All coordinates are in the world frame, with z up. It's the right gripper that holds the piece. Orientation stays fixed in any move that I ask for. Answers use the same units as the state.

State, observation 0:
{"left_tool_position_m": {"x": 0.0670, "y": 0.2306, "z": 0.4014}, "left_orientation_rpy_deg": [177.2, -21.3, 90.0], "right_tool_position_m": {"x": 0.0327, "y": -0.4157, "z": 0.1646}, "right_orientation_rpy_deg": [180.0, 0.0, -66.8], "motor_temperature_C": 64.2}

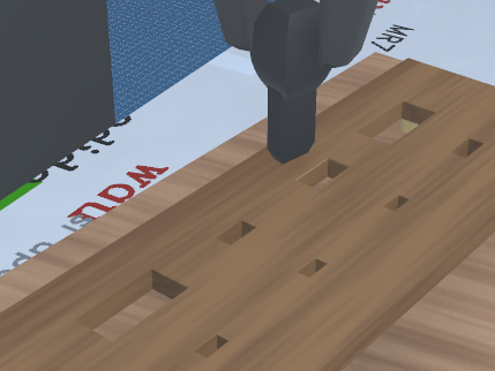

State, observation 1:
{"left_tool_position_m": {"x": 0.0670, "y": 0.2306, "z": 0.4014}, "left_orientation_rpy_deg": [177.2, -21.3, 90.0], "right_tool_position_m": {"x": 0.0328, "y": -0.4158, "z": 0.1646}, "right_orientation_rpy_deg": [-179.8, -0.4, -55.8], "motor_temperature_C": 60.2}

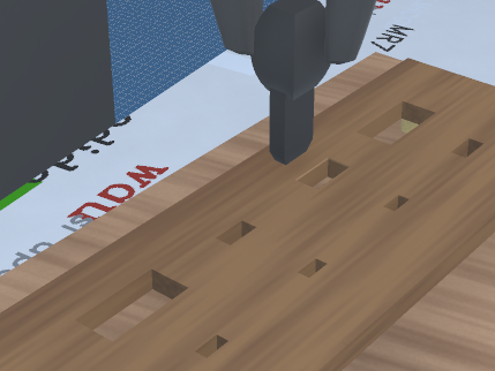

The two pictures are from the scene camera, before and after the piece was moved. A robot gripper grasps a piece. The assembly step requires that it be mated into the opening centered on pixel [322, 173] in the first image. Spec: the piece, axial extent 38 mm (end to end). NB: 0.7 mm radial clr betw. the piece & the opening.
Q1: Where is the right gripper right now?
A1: {"x": 0.0328, "y": -0.4158, "z": 0.1646}
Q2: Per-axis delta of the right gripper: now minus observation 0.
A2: {"x": 0.0001, "y": -0.0001, "z": 0.0000}
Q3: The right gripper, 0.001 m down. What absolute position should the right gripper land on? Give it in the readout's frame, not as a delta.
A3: {"x": 0.0328, "y": -0.4158, "z": 0.1636}
